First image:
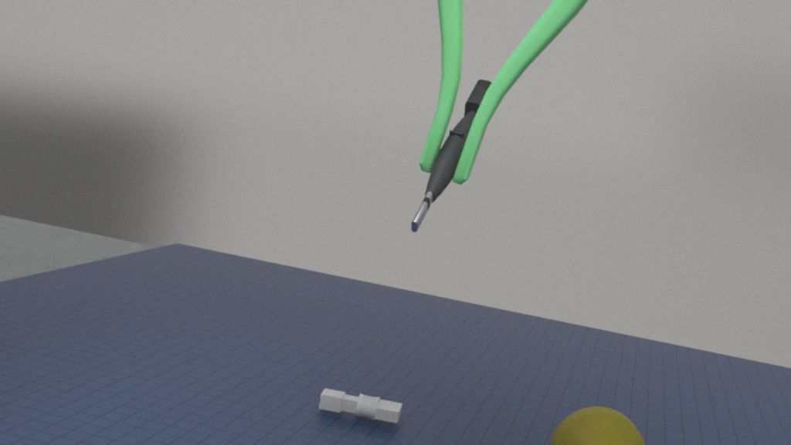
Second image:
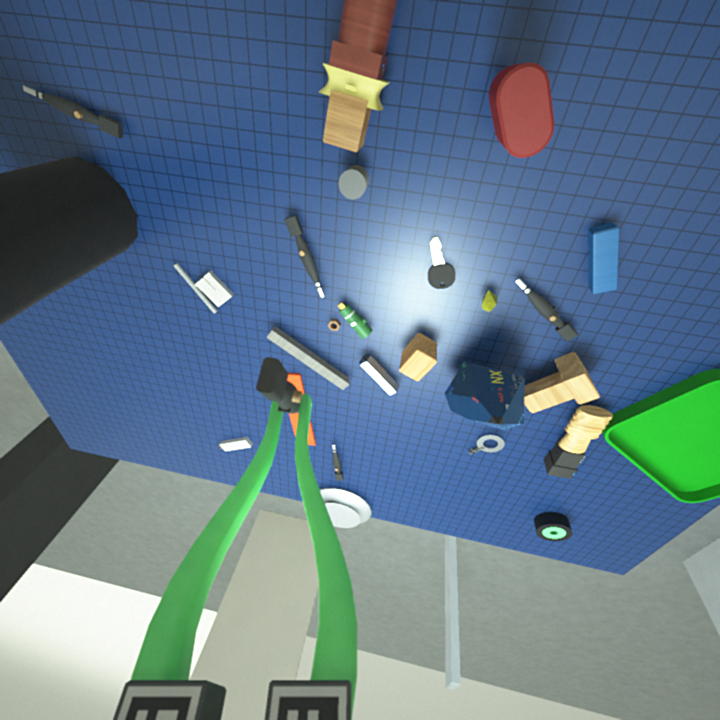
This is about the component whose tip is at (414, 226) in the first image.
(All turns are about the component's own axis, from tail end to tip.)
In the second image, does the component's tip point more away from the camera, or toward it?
away

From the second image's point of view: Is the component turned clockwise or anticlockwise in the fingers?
clockwise

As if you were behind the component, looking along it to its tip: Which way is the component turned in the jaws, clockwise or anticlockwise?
clockwise
